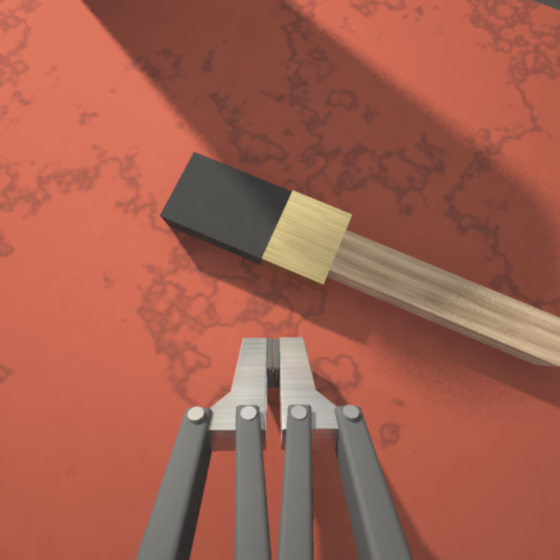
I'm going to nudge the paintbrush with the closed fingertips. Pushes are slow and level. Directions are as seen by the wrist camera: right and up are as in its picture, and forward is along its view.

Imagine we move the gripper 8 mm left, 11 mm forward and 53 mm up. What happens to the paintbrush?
It slides, and turns clockwise by about 15° (seen from above).

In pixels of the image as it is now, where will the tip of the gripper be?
(254, 215)

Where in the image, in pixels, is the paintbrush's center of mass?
(343, 257)
